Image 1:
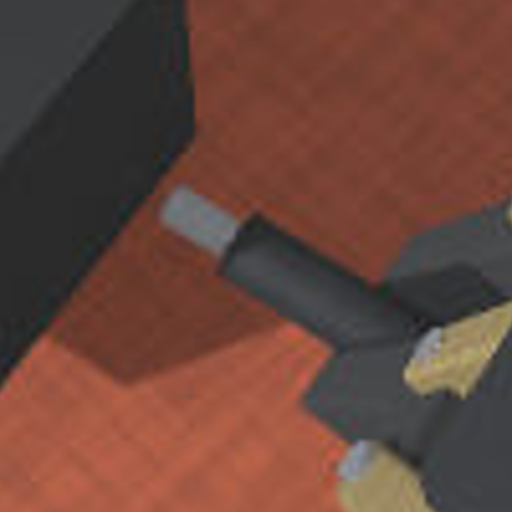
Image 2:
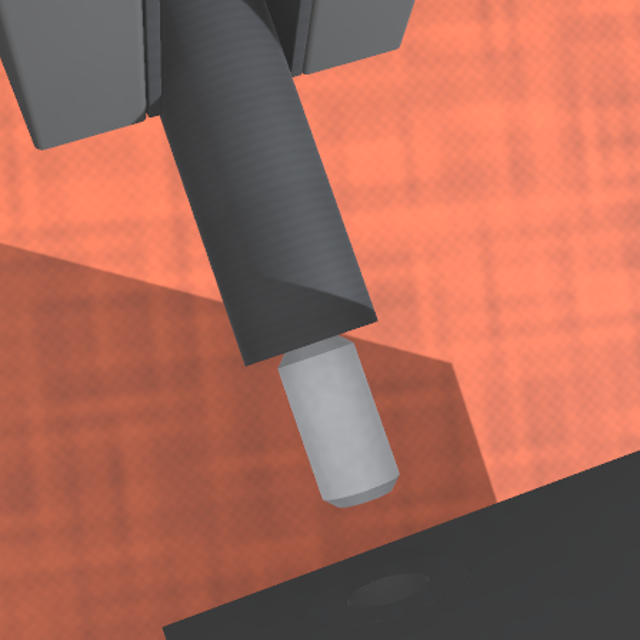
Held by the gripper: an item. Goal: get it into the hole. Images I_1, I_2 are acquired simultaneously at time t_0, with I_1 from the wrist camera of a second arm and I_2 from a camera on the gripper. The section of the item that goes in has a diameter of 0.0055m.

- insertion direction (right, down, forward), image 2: [0.31, 0.95, -0.01]
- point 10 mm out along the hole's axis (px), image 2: (342, 450)
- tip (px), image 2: (364, 498)
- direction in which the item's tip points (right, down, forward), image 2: [0.32, 0.94, -0.08]
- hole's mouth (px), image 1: (129, 177)
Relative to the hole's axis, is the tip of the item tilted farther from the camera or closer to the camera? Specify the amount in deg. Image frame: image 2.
closer, 4°
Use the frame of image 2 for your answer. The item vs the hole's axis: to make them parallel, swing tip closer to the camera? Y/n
no
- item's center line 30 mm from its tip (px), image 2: (222, 86)
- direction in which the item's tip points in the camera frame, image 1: [-0.82, -0.51, 0.26]
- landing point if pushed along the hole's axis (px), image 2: (394, 590)
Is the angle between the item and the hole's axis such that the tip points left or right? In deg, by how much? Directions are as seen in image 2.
right, 1°
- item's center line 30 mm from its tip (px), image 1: (361, 321)
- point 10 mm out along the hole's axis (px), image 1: (191, 213)
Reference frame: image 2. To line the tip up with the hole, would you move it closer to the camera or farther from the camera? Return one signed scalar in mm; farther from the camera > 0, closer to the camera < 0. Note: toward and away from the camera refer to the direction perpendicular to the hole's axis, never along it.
0.4
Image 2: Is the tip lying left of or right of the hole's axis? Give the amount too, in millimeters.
right, 0.5 mm
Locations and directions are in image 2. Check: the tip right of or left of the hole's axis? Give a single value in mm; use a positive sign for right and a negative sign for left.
0.5
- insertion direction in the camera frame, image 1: [-0.82, -0.48, 0.32]
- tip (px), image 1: (168, 201)
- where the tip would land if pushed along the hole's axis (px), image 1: (127, 177)
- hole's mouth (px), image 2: (387, 590)
